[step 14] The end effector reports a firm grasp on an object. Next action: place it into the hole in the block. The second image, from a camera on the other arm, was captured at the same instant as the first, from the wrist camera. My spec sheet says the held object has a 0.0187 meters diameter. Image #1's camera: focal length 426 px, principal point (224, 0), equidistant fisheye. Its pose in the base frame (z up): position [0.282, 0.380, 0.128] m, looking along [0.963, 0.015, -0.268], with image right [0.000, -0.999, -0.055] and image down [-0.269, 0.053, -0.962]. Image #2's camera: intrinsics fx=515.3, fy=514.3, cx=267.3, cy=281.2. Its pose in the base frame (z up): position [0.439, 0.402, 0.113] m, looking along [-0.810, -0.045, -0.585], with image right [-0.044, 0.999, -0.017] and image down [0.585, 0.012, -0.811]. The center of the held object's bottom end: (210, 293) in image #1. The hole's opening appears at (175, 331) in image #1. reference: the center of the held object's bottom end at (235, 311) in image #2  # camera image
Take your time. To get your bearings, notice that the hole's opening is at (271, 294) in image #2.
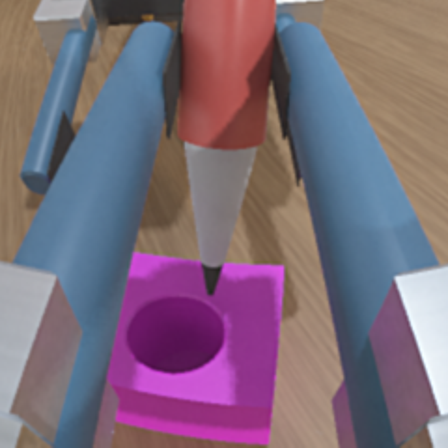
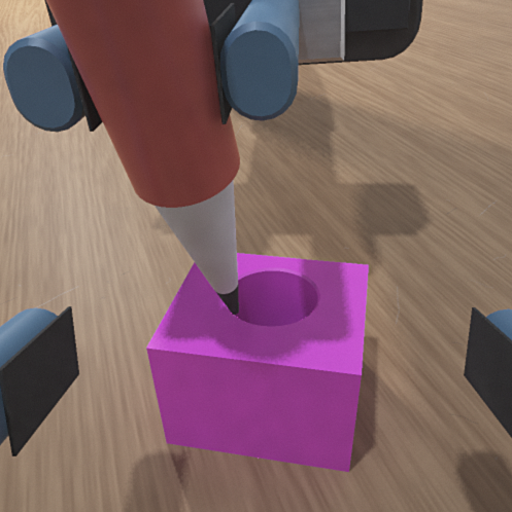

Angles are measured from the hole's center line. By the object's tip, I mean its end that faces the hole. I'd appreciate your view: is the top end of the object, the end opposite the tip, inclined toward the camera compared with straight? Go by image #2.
Yes
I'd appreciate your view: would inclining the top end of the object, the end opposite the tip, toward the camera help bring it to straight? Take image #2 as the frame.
No
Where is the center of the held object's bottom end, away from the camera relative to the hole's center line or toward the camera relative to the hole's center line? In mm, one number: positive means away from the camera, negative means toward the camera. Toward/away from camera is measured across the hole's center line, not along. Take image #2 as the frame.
-9.3
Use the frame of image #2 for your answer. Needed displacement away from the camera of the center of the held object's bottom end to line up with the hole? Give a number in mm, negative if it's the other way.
9.3
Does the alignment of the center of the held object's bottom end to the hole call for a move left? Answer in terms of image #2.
No
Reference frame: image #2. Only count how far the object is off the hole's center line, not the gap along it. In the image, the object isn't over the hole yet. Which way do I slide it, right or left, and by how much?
Right, 9.1 mm
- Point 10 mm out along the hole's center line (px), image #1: (169, 310)
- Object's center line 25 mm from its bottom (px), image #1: (216, 208)
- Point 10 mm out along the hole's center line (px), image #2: (271, 261)
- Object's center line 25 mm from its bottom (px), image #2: (210, 239)
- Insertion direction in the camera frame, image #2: [0.02, 0.81, 0.59]
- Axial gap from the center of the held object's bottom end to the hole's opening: 2.7 mm
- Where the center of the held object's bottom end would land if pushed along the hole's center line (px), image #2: (235, 320)
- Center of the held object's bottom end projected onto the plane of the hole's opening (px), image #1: (211, 299)
